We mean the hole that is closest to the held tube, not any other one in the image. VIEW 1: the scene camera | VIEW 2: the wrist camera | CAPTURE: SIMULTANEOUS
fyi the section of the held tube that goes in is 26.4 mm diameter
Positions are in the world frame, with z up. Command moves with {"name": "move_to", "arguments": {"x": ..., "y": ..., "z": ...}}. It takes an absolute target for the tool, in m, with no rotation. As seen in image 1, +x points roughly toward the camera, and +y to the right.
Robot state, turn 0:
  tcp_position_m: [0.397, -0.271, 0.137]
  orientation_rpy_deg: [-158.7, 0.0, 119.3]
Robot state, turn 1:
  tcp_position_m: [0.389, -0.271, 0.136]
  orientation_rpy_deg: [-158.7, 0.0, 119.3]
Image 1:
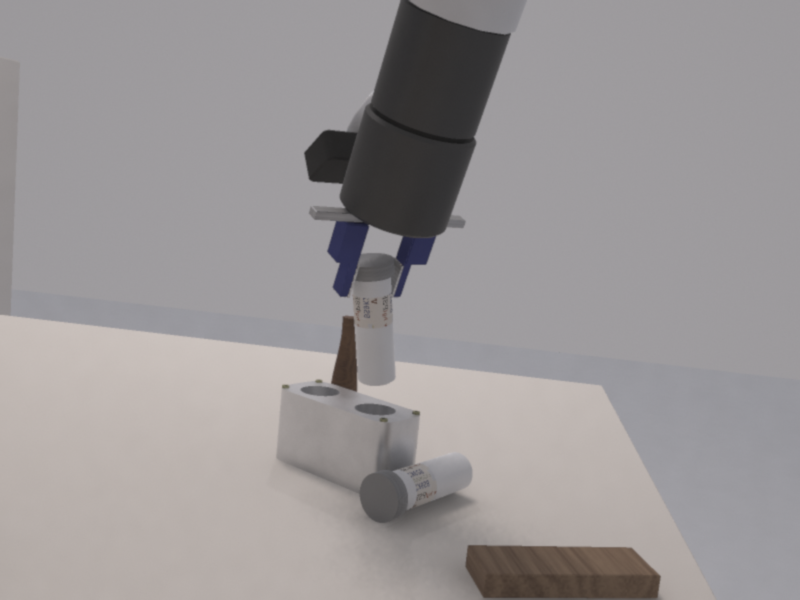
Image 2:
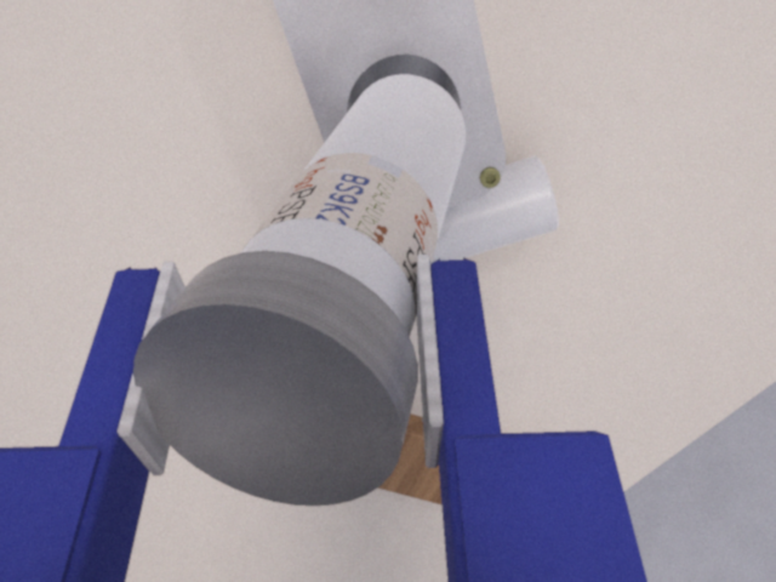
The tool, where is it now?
[0.389, -0.271, 0.136]
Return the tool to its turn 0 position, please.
{"name": "move_to", "arguments": {"x": 0.397, "y": -0.271, "z": 0.137}}
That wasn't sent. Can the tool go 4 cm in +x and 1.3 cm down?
{"name": "move_to", "arguments": {"x": 0.429, "y": -0.271, "z": 0.123}}
